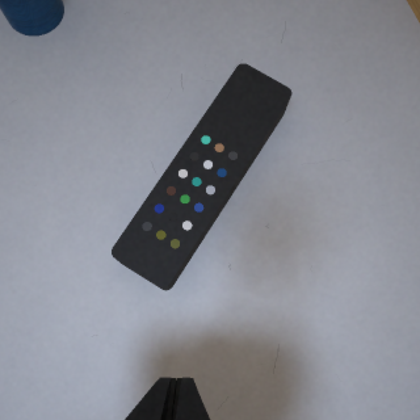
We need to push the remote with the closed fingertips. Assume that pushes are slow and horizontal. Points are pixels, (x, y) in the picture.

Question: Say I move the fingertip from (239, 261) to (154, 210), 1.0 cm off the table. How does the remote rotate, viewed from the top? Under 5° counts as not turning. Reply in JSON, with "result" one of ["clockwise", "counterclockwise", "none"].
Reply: {"result": "clockwise"}
